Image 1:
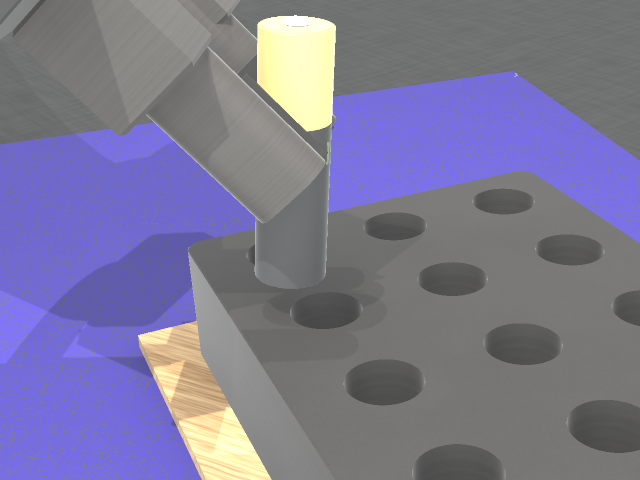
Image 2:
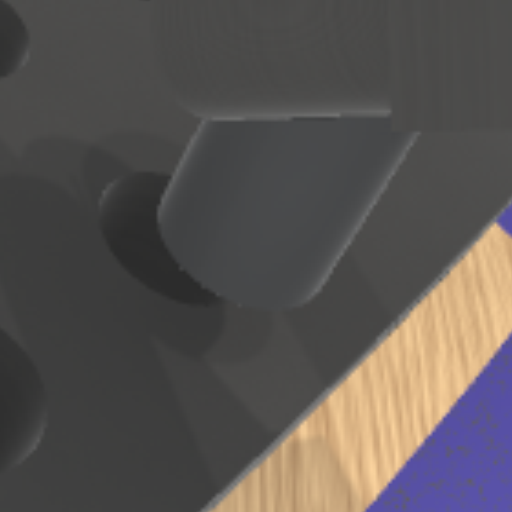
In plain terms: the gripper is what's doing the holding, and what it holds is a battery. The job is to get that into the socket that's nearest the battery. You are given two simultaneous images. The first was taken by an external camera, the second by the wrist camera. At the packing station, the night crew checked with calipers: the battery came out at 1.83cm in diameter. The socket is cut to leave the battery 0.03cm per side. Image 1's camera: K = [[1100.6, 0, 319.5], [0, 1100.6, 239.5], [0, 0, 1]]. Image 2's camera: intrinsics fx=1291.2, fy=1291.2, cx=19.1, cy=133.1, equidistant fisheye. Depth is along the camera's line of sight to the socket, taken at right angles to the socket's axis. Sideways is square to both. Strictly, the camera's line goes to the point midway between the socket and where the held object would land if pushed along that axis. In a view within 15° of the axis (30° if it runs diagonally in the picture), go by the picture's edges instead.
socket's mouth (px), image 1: (326, 310)
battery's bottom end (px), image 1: (290, 273)
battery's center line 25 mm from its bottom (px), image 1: (292, 183)
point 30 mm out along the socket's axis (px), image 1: (319, 205)
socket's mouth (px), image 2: (177, 236)
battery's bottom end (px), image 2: (240, 244)
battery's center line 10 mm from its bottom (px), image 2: (282, 172)
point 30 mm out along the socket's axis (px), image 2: (313, 39)
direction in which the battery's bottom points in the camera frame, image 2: [-0.30, 0.74, 0.60]
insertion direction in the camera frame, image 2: [-0.36, 0.68, 0.64]
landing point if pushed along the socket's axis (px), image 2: (196, 302)
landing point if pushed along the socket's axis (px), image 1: (292, 306)
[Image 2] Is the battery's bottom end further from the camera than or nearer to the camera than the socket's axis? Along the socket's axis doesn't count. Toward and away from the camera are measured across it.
nearer
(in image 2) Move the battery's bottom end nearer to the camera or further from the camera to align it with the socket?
further
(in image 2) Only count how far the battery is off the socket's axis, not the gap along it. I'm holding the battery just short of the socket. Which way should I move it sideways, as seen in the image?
Left.
